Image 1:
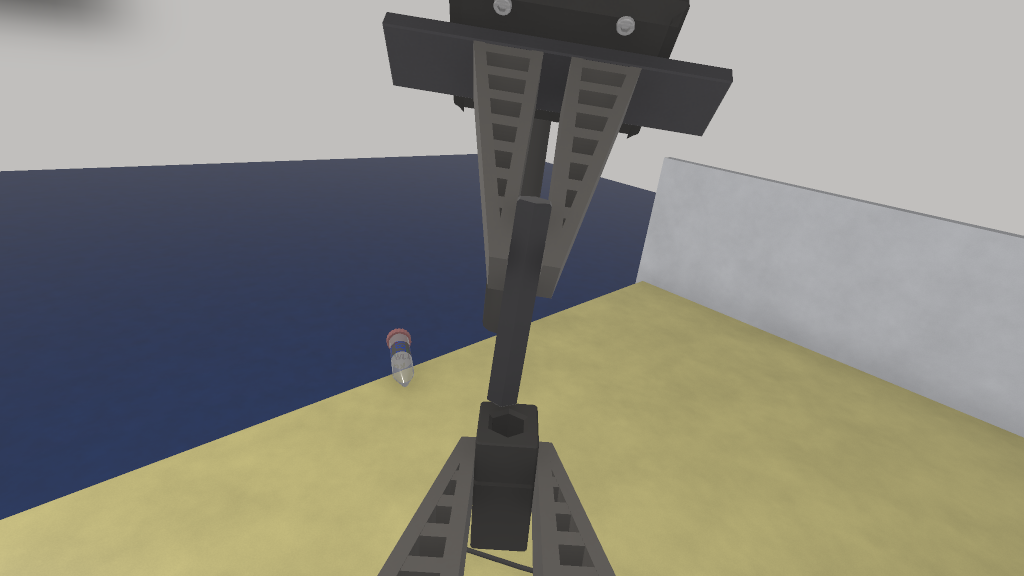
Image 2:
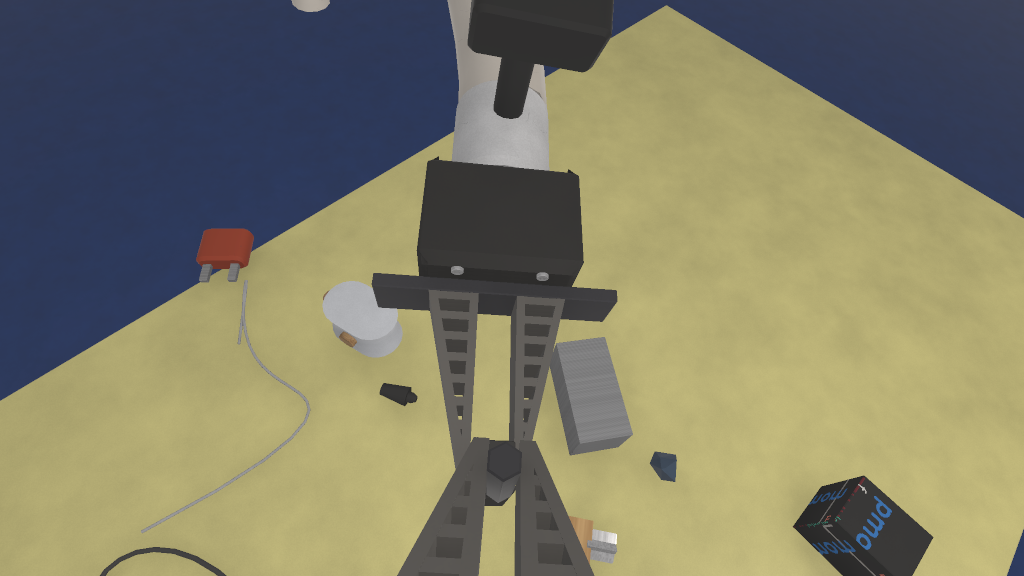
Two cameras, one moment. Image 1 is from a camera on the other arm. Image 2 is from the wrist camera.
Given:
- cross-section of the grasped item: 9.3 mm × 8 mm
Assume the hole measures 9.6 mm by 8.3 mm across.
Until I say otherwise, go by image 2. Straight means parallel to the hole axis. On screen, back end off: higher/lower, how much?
Lower, 2.0°
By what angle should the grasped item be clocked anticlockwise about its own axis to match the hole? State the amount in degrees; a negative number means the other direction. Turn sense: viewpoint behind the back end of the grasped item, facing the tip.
2.7
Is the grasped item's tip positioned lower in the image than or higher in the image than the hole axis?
Lower
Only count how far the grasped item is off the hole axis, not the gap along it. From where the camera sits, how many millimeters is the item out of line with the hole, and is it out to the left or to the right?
2 mm, to the right
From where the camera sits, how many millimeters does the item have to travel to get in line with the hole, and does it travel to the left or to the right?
2 mm, to the left
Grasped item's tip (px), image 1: (502, 398)
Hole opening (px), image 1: (508, 422)
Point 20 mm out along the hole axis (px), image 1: (514, 355)
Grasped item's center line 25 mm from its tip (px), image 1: (515, 315)
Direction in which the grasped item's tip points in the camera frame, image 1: [-0.15, 0.92, 0.37]
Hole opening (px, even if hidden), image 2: (493, 465)
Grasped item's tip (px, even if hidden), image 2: (499, 488)
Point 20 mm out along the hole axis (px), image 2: (498, 453)
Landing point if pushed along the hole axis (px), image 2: (498, 488)
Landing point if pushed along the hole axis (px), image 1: (501, 404)
